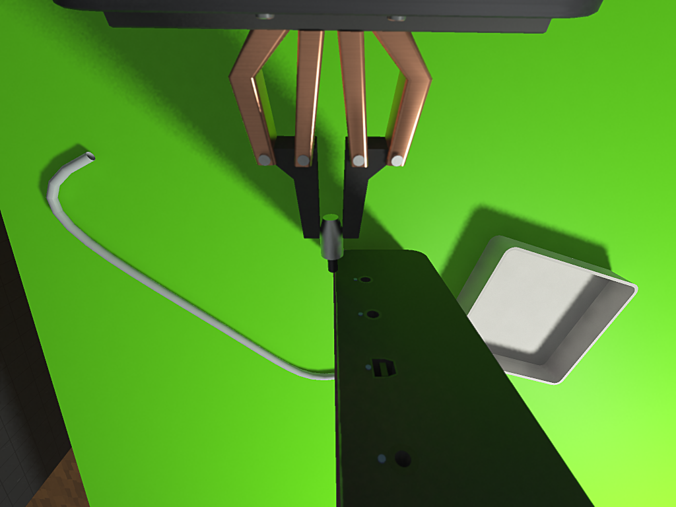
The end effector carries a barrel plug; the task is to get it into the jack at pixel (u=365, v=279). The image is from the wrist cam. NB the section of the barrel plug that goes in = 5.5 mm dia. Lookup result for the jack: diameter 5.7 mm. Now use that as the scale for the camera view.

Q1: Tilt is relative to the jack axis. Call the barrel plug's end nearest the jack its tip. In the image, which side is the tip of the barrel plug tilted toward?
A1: Right
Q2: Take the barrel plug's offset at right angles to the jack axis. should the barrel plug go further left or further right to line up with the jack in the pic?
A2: further right
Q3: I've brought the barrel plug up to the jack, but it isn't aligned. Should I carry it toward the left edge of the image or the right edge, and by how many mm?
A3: The right edge, 18.2 mm
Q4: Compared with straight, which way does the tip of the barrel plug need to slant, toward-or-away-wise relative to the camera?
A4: Toward the camera
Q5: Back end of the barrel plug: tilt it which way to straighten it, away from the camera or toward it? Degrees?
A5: Away from the camera, 7°
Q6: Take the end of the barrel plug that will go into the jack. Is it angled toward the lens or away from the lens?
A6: Away from the lens
